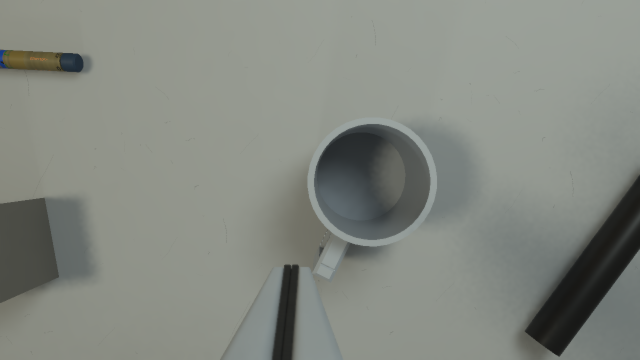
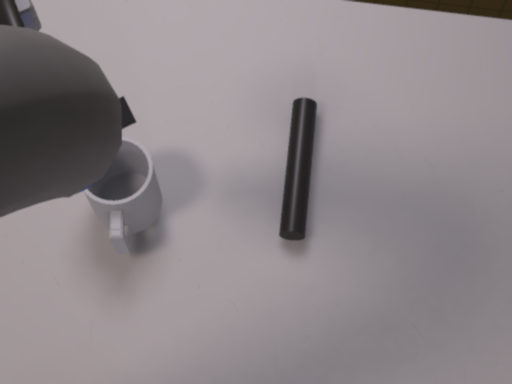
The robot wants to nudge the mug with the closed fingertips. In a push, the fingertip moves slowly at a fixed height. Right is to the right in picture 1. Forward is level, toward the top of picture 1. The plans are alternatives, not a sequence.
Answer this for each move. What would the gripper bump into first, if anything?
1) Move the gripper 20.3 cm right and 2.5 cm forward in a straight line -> Nothing
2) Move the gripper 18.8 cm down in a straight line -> The mug
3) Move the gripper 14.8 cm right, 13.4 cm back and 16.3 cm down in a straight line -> Nothing
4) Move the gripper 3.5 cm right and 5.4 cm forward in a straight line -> Nothing
